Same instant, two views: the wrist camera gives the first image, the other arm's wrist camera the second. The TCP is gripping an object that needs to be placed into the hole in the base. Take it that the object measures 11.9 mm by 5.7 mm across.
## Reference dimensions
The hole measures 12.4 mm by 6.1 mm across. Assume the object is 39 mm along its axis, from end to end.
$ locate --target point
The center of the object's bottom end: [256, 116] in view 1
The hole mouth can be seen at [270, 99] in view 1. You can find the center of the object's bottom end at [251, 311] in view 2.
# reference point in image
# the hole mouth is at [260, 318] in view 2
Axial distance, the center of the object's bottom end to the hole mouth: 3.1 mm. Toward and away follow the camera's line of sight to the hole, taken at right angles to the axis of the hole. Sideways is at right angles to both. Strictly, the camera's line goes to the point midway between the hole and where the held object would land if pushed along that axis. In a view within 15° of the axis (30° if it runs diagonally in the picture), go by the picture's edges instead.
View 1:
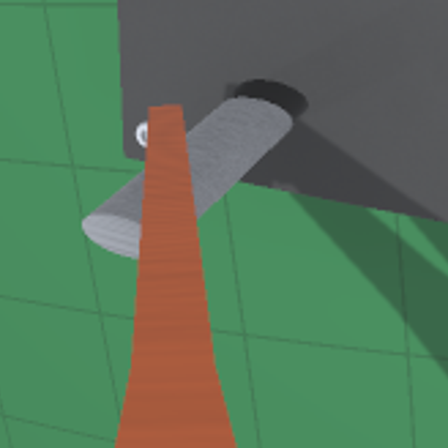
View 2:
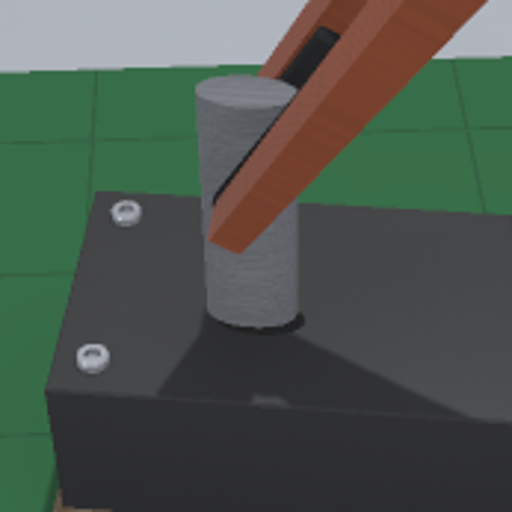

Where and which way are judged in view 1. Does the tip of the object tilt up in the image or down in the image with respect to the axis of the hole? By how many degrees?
1.4° up
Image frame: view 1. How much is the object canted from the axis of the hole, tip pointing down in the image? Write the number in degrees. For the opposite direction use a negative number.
-1.4
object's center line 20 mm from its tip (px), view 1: [193, 173]
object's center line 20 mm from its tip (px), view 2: [249, 205]
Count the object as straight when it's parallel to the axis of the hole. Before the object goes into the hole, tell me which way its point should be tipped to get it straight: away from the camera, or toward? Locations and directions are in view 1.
Away
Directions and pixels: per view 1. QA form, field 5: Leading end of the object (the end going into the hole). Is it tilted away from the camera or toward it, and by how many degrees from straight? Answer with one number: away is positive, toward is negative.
-1.6°
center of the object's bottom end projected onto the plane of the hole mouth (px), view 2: [252, 326]
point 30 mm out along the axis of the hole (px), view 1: [174, 178]
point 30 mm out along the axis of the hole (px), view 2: [258, 150]
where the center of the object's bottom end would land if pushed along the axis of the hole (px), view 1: [265, 108]
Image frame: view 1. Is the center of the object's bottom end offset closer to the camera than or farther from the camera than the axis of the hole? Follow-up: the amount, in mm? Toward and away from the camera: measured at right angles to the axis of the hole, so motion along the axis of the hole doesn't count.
1.8 mm farther
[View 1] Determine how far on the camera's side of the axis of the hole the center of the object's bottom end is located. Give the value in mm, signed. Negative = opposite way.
-1.8
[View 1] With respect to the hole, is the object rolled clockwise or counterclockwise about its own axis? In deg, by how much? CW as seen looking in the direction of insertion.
1.2° clockwise
